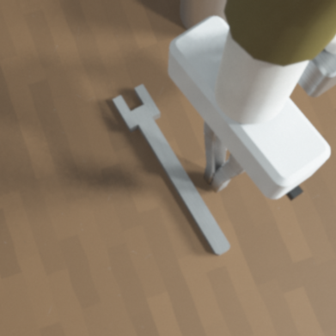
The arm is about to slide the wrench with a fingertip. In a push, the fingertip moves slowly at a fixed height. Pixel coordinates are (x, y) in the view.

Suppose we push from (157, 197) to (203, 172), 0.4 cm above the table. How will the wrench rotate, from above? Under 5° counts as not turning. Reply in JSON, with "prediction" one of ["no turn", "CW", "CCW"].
{"prediction": "CCW"}

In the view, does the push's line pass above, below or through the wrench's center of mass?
Below it

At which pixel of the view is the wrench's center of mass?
(169, 163)

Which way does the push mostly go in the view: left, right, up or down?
right
